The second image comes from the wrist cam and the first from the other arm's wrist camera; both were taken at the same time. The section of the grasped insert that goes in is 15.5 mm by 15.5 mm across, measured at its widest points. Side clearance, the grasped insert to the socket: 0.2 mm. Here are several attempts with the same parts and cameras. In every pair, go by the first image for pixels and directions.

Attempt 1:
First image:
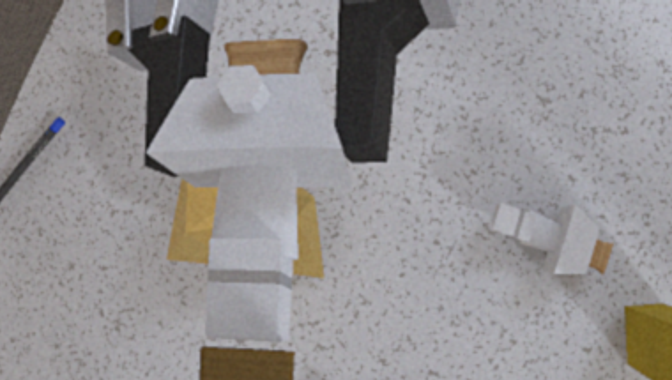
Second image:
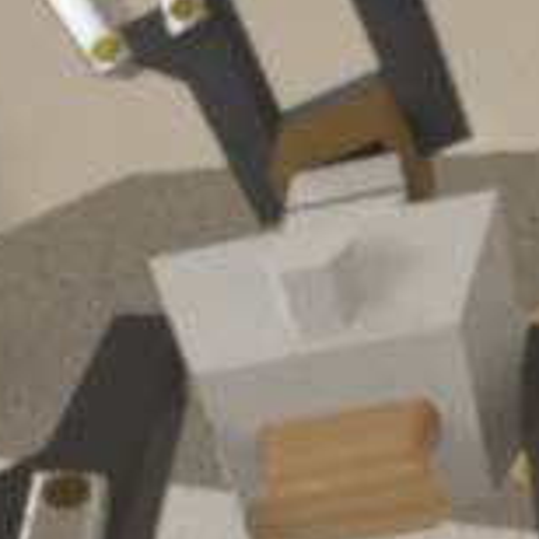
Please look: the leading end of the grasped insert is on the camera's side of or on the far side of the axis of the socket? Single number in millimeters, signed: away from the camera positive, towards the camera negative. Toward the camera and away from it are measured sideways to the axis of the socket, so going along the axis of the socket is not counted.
0.1

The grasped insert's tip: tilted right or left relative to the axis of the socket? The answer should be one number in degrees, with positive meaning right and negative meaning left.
0

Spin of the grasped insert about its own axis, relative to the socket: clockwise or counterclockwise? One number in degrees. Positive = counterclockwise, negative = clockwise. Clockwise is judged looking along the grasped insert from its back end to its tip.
-13
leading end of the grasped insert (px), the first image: (248, 339)
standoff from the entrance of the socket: 2.0 mm

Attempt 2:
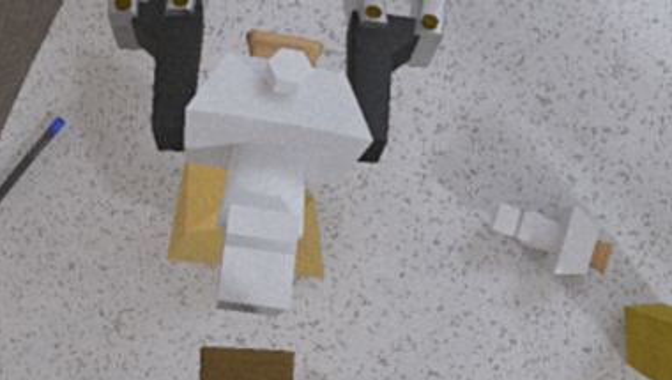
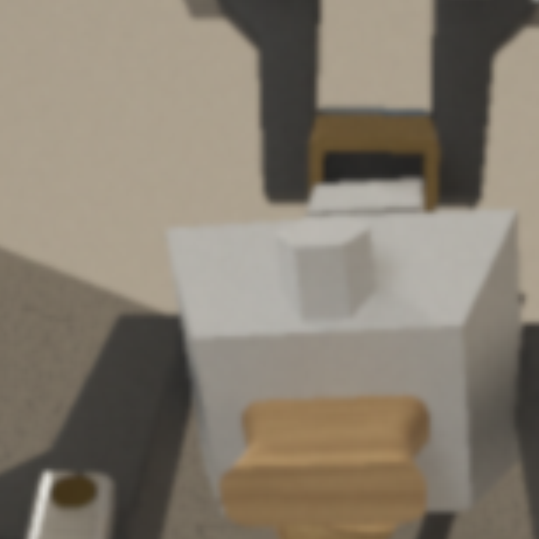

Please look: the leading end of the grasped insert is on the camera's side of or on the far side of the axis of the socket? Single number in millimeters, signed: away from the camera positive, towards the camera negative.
2.2

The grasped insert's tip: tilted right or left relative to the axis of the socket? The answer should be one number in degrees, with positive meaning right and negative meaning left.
-4

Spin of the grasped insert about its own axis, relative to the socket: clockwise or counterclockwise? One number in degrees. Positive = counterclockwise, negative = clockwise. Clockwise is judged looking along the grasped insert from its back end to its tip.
6
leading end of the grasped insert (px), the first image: (249, 308)
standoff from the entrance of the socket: 9.1 mm

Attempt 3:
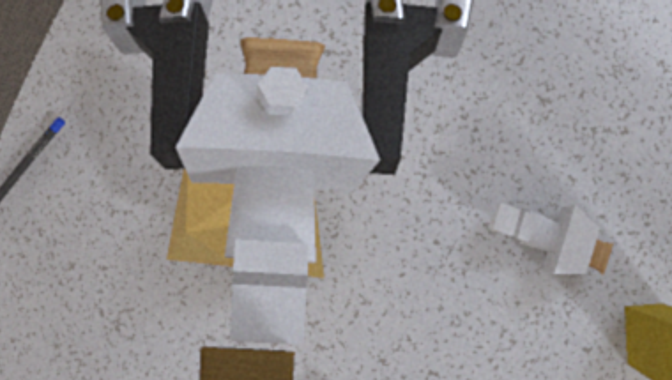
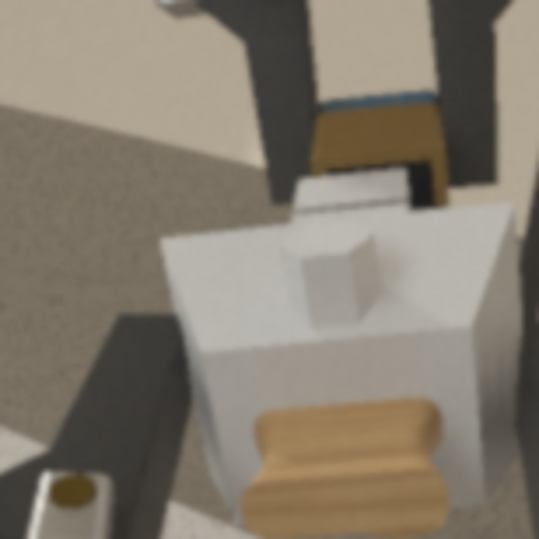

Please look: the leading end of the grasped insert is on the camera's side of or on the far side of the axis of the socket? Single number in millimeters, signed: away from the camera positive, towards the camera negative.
0.2

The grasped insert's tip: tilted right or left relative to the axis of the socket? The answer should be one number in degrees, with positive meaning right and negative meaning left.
0

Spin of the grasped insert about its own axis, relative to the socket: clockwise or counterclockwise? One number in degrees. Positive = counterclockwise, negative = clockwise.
0
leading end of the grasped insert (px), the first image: (265, 341)
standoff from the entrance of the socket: 1.8 mm

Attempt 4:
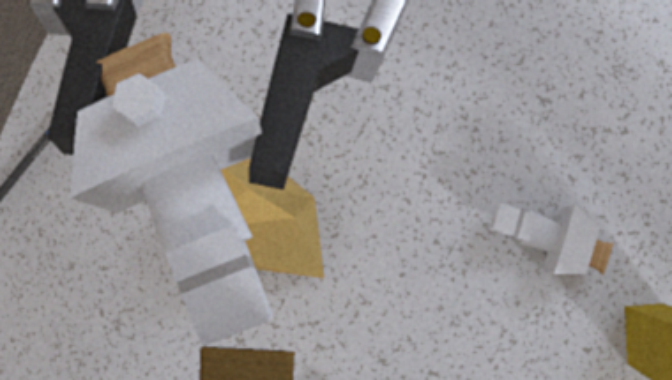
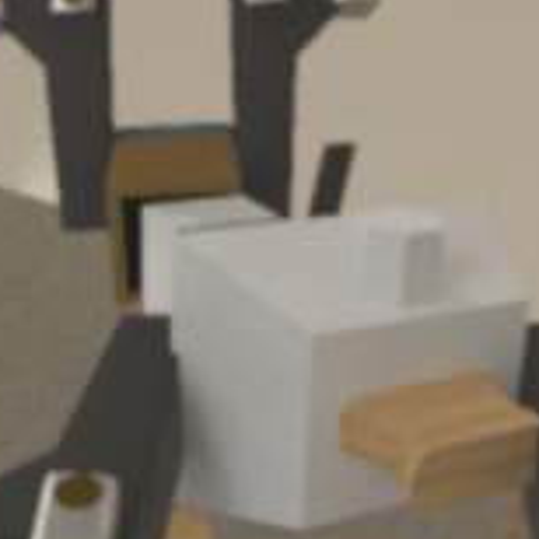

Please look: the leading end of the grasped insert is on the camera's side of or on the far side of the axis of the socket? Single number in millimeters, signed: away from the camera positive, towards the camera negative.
-0.4

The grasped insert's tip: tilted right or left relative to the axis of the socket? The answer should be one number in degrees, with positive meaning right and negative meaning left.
24

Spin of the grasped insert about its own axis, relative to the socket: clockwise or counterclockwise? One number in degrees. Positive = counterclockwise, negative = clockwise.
-5
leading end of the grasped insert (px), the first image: (239, 330)
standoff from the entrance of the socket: 3.9 mm

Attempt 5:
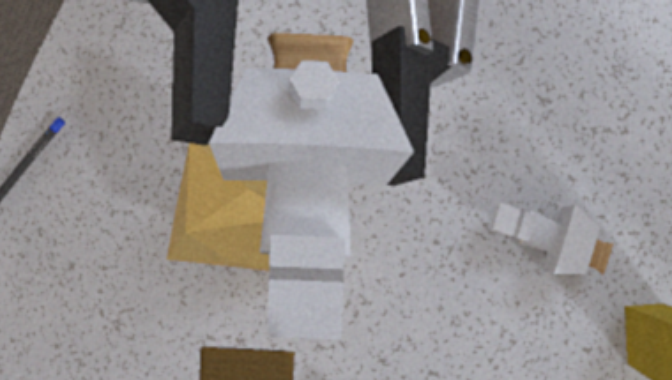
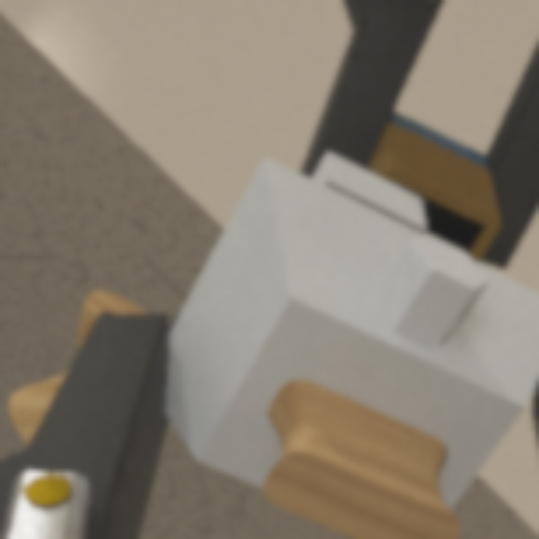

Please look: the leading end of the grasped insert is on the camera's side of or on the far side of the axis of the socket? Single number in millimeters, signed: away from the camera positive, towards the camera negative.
-0.7

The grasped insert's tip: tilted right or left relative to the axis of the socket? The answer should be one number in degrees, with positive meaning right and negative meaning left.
1

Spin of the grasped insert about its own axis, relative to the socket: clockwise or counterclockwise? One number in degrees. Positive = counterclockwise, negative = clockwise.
-2
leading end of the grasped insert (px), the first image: (303, 337)
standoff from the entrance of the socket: 3.2 mm
